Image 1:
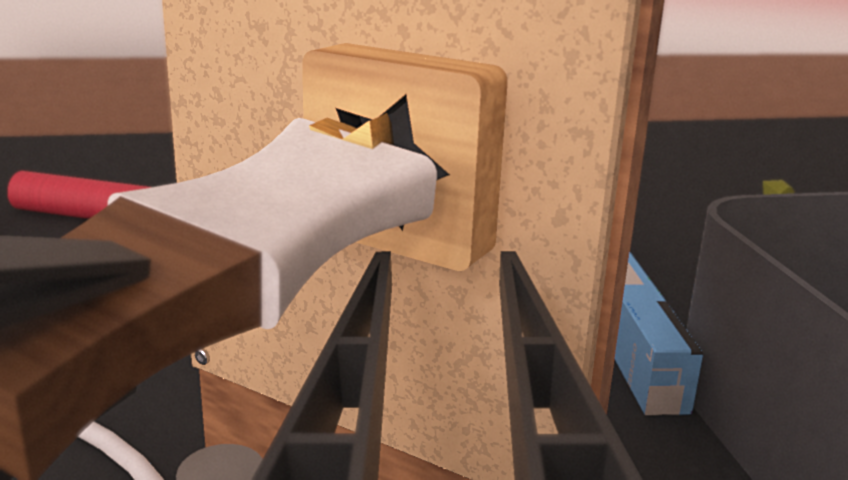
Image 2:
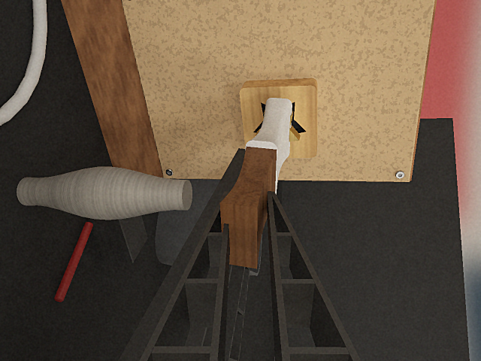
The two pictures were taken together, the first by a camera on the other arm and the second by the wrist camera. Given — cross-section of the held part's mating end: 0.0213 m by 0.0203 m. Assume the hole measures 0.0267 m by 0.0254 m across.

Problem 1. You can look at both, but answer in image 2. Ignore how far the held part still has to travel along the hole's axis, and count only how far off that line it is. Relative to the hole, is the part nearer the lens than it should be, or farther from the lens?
Nearer
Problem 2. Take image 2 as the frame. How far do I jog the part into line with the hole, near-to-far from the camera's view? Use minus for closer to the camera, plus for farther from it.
+0.9 mm
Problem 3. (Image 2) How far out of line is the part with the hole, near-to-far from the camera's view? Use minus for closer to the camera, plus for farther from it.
-0.9 mm
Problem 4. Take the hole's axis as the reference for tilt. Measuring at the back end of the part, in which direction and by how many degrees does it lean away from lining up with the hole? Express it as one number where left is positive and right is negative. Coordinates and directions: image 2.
+2°
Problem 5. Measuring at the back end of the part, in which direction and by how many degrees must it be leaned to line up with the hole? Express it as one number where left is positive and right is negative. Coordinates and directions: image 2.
-2°
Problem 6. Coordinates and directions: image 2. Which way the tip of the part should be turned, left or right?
It should be turned to the left.
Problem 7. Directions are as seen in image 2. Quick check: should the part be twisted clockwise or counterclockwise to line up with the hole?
counterclockwise
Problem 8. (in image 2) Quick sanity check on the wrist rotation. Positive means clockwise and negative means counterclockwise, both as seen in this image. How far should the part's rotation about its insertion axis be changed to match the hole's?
-5°
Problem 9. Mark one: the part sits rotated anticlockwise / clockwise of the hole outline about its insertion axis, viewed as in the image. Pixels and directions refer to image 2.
clockwise
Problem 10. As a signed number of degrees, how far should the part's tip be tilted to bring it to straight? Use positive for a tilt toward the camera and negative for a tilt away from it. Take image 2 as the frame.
-2°
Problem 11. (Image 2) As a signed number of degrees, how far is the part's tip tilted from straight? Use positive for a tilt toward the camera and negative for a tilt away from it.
+2°
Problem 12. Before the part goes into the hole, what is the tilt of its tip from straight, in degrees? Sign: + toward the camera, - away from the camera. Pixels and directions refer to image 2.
+2°
